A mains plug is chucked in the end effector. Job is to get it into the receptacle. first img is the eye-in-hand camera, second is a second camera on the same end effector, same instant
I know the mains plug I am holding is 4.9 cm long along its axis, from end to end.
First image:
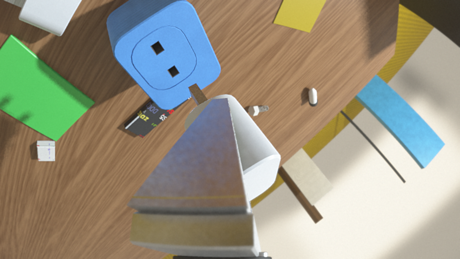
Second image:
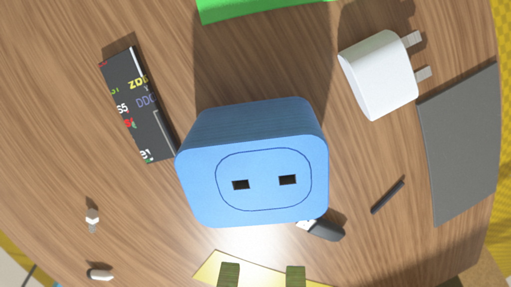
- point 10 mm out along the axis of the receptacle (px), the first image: (170, 68)
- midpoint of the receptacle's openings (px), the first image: (165, 60)
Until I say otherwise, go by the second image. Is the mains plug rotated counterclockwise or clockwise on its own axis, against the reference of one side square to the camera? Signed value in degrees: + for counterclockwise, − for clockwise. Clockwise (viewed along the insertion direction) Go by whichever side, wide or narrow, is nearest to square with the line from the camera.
1
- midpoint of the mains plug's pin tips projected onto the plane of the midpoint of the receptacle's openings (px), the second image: (264, 186)
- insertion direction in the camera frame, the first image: [-0.50, -0.70, 0.51]
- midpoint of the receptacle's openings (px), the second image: (264, 182)
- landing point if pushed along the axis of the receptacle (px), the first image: (168, 58)
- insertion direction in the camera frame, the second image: [0.04, -0.50, 0.87]
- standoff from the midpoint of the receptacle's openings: 44.8 mm
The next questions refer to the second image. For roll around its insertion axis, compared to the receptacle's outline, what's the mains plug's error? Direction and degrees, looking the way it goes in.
Clockwise 9°
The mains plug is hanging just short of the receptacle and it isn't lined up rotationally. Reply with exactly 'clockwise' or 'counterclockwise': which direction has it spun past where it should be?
clockwise
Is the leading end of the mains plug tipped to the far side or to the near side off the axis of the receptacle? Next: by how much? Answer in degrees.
0 degrees
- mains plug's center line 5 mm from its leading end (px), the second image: (262, 279)
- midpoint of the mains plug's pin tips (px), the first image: (198, 103)
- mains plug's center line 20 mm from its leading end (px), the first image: (218, 133)
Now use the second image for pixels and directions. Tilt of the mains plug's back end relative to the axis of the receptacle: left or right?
left
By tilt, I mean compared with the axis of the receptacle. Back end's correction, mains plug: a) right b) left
a
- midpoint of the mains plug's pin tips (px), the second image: (263, 266)
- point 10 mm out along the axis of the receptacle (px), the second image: (263, 196)
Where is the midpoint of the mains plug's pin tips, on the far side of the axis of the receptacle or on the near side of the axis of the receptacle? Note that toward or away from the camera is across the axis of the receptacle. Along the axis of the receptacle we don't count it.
far side
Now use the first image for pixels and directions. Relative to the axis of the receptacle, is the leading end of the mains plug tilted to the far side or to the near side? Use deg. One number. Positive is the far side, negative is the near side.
-3
